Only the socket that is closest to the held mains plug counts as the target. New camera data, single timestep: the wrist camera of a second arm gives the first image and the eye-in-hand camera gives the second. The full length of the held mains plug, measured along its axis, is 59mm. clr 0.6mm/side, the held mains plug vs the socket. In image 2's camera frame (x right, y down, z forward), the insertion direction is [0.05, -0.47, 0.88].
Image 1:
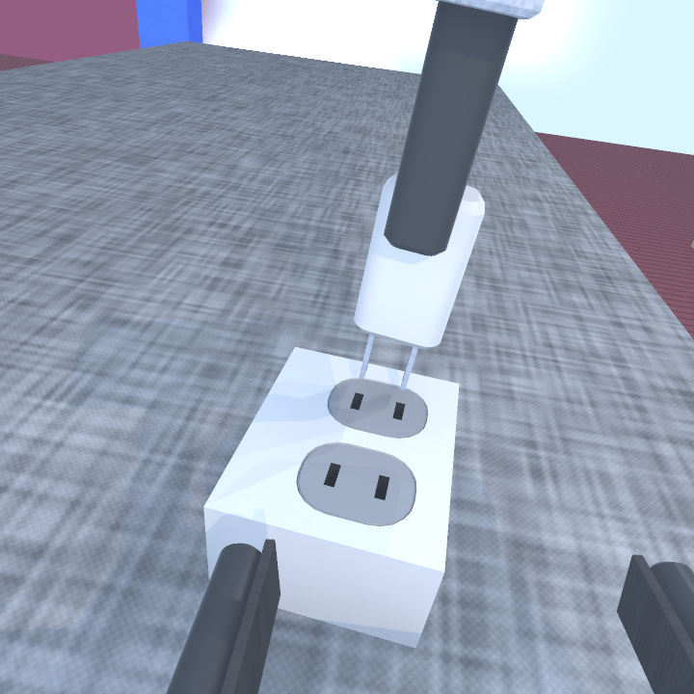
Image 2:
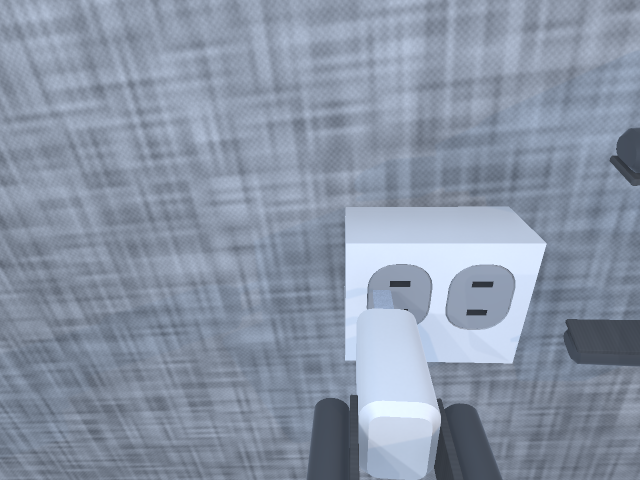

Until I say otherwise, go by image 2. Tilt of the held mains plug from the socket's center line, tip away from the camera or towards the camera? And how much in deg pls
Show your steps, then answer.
Tip at (380, 306)
50 mm back along its center line: (394, 416)
If it were straight, that would be at (398, 426)
The difference has a component of 9.7 px towards the camera
At about 2.7 px/mm, that's 9.7 / 2.7 = 3.6 mm
Its back end leans asin(3.6 / 50) = 4° that way, so its tip points away from the camera
So: Away, 4°
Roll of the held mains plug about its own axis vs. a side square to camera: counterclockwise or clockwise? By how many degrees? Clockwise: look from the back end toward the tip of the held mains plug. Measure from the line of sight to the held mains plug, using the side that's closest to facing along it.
Clockwise, 8°
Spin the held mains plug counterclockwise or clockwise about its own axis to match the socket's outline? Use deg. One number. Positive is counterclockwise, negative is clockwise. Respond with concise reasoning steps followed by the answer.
Across its tip, its midline runs from (372, 306) to (389, 306)
Matched to the socket, that would run from (372, 306) to (389, 306)
So it's rolled about 0°
So: 0
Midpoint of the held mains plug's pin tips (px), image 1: (383, 379)
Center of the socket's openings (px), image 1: (377, 406)
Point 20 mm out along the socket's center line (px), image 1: (388, 351)
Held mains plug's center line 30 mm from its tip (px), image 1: (407, 292)
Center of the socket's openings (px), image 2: (398, 298)
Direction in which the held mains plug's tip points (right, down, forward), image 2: [0.08, -0.41, 0.91]
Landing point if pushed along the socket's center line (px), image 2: (379, 298)
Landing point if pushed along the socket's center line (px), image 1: (380, 391)
